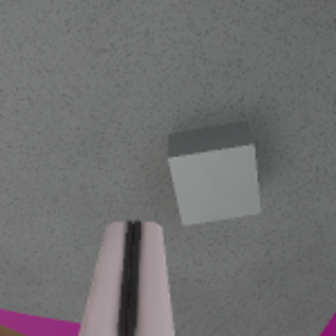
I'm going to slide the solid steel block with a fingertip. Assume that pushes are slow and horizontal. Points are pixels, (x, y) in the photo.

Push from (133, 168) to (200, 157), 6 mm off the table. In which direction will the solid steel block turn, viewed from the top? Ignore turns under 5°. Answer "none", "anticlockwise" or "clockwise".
clockwise
